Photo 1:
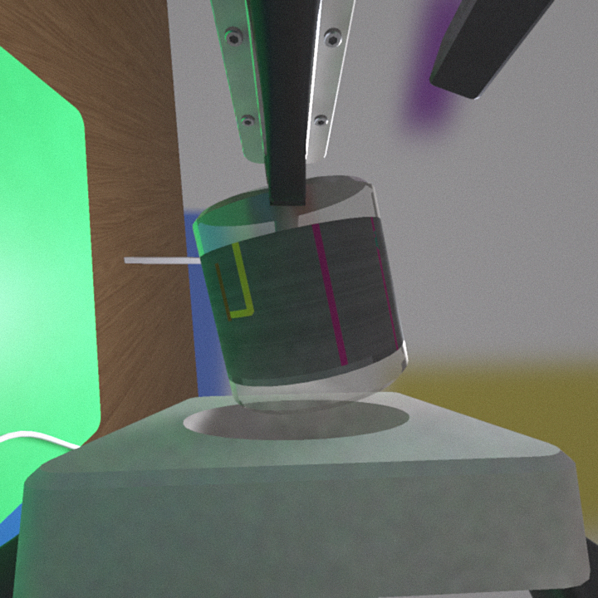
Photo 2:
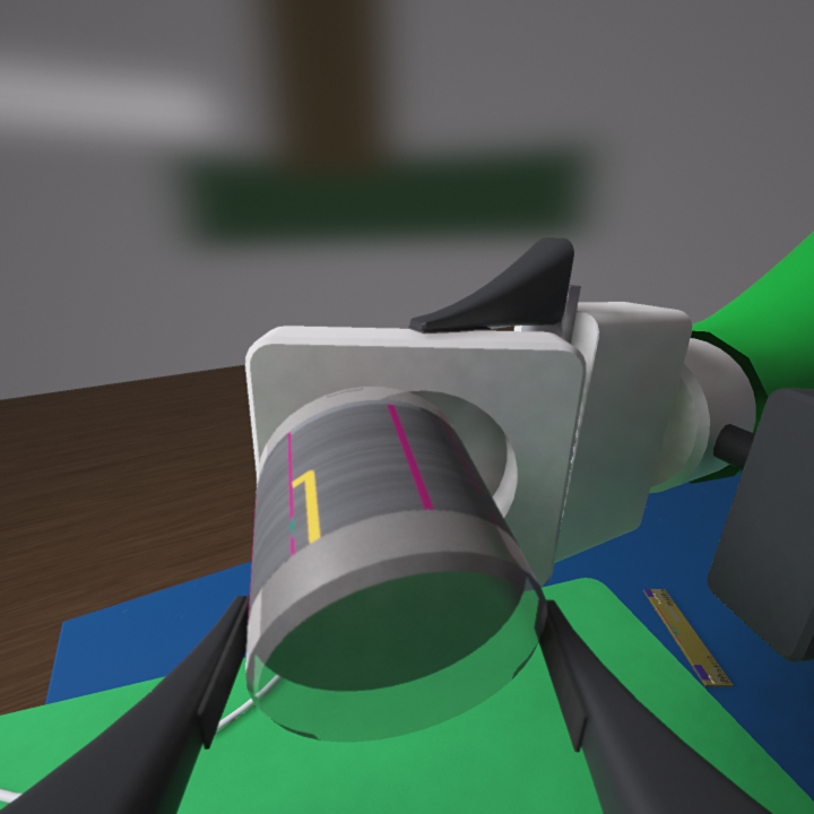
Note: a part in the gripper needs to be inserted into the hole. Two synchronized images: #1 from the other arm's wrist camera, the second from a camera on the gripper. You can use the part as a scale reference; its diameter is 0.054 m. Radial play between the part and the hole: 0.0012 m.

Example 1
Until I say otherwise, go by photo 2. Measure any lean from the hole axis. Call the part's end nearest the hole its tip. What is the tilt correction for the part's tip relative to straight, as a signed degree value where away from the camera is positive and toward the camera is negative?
+11°

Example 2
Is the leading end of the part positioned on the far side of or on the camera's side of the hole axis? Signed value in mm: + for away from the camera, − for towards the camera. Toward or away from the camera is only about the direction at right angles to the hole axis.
-7.5

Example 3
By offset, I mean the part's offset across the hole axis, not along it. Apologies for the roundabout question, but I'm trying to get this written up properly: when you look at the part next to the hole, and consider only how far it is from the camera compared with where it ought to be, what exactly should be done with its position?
Move it farther from the camera

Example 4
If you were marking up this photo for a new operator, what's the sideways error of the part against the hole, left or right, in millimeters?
Left, 16.2 mm

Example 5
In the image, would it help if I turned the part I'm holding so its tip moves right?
Yes

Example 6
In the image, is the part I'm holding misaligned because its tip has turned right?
No
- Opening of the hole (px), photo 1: (296, 413)
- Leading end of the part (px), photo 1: (320, 378)
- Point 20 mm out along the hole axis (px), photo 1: (295, 337)
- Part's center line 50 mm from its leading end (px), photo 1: (285, 218)
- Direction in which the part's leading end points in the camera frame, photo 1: [0.21, 0.97, 0.08]
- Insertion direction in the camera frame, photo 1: [0.02, 0.99, -0.16]
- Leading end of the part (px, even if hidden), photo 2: (363, 470)
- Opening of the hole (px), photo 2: (420, 482)
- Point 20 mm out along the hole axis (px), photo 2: (423, 522)
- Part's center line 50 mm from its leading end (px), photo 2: (403, 645)
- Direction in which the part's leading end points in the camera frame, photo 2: [-0.23, -0.53, 0.82]
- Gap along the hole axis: 8.0 mm
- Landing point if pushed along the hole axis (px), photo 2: (365, 457)
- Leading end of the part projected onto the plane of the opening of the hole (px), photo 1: (320, 404)

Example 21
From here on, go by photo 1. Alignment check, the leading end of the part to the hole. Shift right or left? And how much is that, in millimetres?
Left, 6.9 mm

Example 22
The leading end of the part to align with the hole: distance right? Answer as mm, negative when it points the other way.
-6.9
